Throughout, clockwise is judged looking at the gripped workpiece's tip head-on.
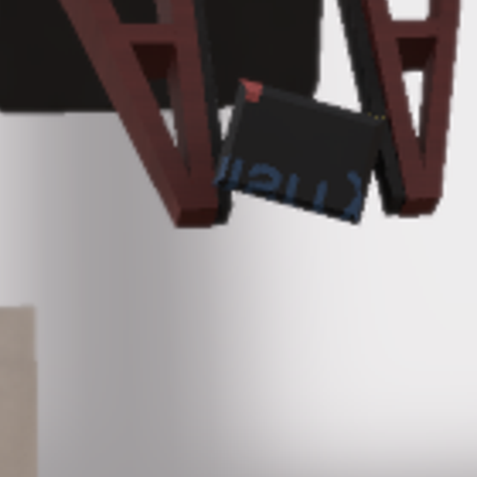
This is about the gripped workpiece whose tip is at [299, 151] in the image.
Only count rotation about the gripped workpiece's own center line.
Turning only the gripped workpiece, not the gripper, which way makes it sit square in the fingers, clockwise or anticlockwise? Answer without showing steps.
anticlockwise
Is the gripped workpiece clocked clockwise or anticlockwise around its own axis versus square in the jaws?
clockwise
